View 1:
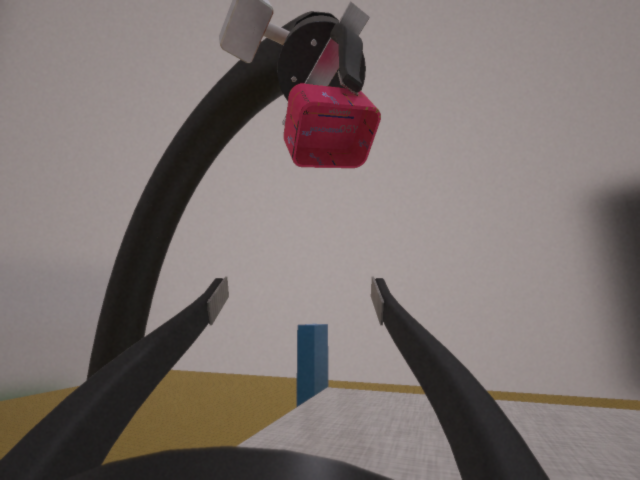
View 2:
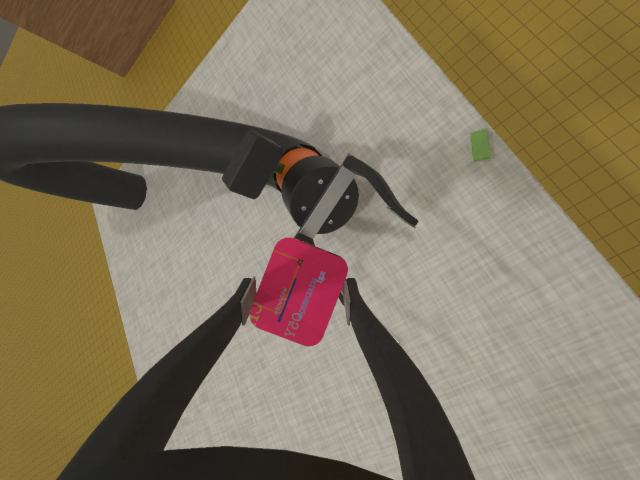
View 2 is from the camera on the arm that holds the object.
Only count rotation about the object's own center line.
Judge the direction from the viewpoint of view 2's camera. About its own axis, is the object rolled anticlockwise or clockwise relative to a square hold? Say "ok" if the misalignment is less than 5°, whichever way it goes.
clockwise
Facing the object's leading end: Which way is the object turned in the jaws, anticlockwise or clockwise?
anticlockwise
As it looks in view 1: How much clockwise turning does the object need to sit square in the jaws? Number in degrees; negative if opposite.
21.2
